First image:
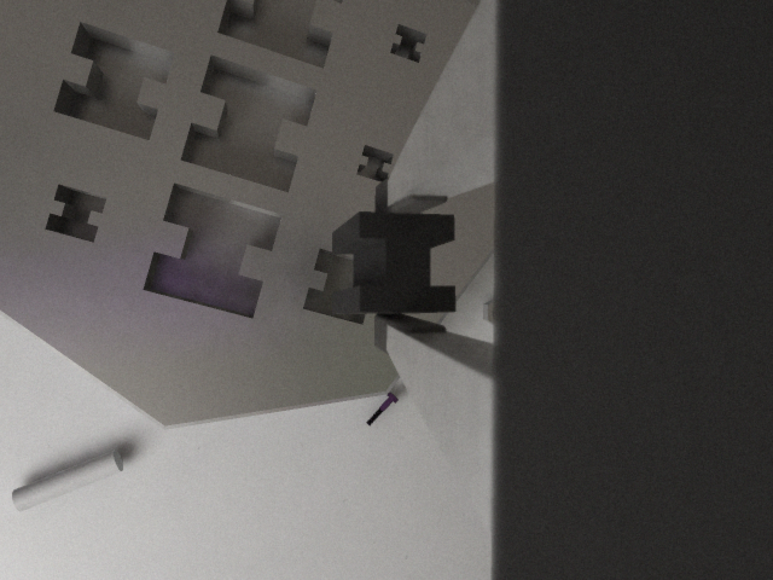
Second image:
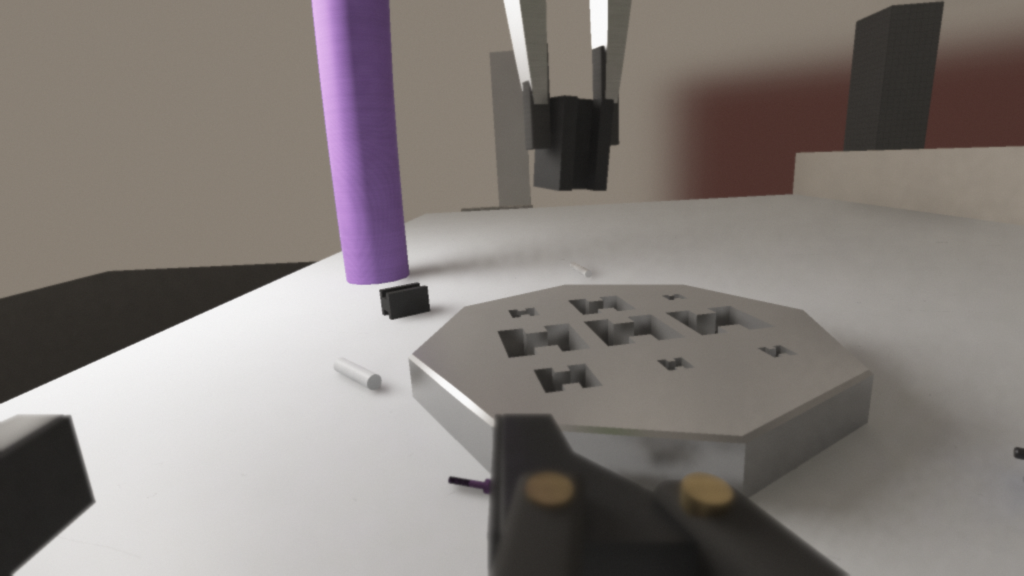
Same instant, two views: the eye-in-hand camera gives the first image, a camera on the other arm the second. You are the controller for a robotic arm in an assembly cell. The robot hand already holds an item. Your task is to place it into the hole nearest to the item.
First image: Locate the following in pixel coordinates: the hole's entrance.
(341, 286)
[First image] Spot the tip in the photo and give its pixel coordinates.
(371, 273)
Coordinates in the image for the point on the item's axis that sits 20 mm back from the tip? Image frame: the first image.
(389, 268)
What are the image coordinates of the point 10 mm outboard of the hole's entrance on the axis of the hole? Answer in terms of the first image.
(344, 287)
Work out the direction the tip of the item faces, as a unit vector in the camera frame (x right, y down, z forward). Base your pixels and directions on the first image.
[-0.25, 0.06, 0.97]
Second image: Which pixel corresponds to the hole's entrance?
(566, 377)
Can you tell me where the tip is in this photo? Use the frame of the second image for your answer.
(568, 188)
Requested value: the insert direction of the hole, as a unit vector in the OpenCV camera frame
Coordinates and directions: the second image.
[0.06, 0.97, 0.24]
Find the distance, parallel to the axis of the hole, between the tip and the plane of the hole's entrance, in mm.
87.2 mm
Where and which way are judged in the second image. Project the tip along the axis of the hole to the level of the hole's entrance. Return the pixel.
(574, 373)
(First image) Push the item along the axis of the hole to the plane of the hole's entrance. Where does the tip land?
(336, 273)
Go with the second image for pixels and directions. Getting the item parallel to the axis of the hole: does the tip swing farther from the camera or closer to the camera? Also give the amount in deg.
1° closer
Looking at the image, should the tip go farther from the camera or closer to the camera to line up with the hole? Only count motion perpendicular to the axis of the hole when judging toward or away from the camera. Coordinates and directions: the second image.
Closer
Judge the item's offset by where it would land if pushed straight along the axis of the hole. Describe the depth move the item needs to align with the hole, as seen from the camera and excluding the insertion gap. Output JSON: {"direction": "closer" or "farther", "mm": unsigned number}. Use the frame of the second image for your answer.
{"direction": "closer", "mm": 4.5}
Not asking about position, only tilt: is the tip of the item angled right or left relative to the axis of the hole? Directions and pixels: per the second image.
Left
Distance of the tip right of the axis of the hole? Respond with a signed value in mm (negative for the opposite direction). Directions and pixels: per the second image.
3.8
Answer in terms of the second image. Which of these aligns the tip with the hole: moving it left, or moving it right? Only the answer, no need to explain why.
Left
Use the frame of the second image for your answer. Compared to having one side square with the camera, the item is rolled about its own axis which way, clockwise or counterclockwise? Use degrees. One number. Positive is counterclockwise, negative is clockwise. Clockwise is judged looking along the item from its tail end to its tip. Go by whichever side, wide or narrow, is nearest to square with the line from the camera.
31
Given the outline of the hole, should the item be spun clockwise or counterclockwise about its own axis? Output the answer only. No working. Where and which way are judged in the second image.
Clockwise
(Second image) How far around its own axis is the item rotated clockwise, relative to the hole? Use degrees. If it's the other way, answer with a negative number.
-15
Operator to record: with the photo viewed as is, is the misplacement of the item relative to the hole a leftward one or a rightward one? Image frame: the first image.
Leftward
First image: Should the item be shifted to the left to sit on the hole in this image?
No
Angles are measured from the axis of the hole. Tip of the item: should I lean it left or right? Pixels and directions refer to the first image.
Right.
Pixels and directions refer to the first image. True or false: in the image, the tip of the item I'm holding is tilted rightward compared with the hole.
False
